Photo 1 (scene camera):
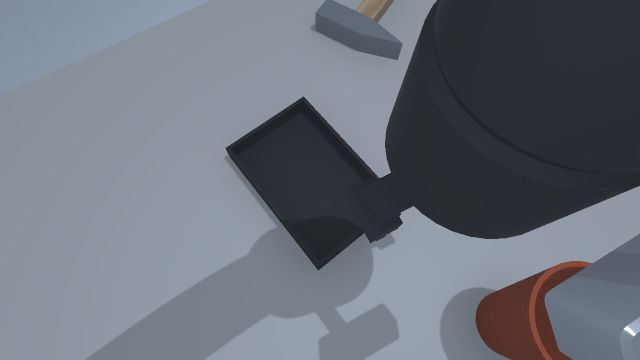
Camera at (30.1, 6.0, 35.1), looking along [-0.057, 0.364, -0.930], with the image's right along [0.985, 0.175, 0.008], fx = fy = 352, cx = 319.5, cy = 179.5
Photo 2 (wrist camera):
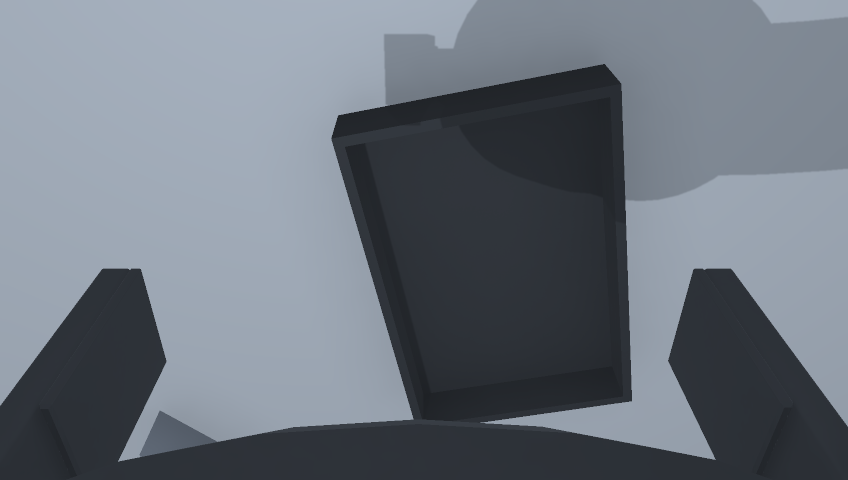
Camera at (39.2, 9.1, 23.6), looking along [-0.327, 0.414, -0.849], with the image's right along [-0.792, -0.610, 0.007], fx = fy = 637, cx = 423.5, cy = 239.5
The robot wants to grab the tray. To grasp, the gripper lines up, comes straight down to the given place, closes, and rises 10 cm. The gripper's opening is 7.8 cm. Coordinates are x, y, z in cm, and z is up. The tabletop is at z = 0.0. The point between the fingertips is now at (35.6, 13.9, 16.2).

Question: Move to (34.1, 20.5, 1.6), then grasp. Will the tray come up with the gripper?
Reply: Yes
